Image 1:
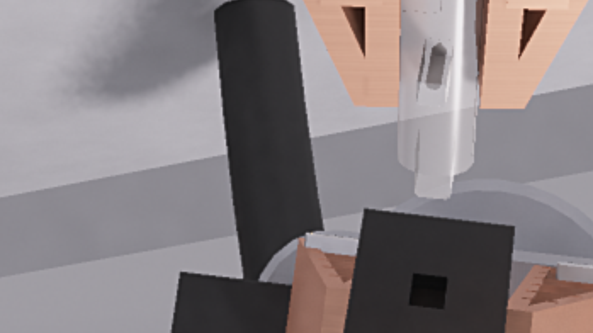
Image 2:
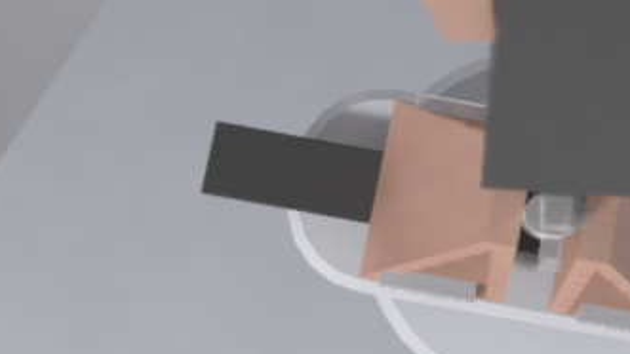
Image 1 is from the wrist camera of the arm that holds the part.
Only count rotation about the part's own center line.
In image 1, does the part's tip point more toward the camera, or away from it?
Away
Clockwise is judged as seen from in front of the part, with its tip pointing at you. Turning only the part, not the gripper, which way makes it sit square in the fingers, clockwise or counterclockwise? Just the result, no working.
Clockwise
